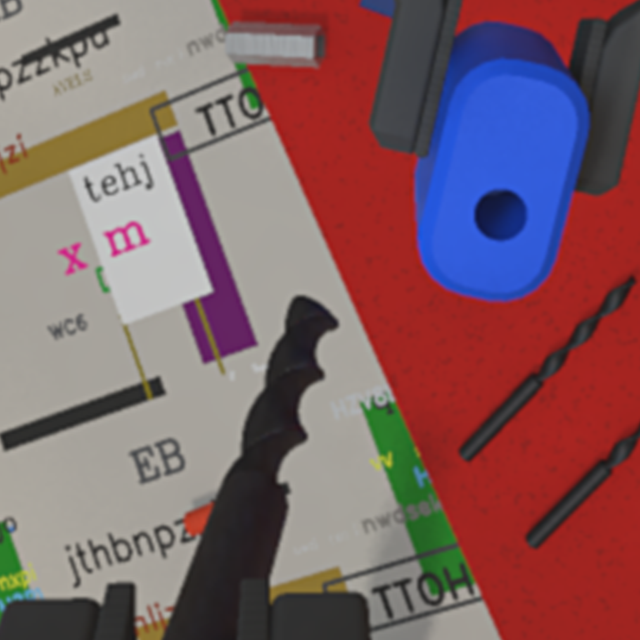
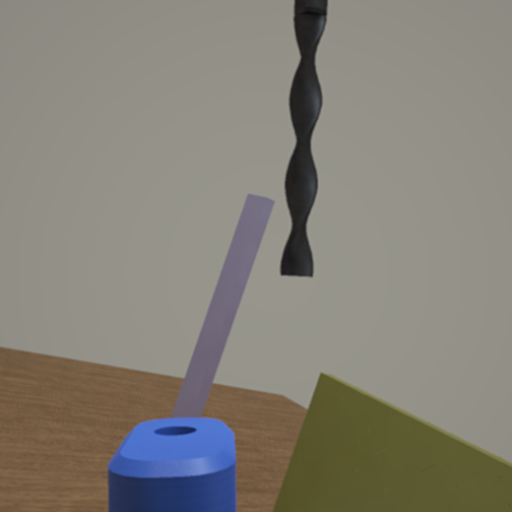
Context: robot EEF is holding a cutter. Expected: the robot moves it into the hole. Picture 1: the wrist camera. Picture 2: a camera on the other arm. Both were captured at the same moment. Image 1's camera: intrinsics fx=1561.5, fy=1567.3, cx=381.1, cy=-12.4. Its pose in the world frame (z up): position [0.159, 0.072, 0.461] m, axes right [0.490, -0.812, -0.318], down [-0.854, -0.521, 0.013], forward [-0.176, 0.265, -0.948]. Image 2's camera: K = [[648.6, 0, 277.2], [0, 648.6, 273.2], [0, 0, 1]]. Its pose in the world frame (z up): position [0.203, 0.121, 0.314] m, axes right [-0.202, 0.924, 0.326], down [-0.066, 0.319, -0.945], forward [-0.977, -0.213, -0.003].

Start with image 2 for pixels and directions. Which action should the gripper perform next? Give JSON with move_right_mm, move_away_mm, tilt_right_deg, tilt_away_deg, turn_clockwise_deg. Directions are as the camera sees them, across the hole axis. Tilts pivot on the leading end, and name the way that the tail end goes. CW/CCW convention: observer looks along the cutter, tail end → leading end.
{"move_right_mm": -18.9, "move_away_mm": -8.5, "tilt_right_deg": -4, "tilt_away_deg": 0, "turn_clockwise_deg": 0}
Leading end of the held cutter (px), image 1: (314, 313)
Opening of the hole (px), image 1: (500, 215)
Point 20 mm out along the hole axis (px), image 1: (514, 270)
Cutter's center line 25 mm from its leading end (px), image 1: (283, 409)
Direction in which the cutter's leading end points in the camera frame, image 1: [0.07, -0.12, 0.99]
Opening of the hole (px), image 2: (175, 430)
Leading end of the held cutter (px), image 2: (296, 276)
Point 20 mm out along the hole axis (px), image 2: (174, 294)
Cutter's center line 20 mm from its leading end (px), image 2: (303, 153)
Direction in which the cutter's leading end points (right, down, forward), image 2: [-0.05, 1.00, -0.02]
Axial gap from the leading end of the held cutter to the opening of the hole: 22.7 mm
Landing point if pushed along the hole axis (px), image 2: (298, 416)
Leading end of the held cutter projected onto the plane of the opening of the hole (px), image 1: (323, 244)
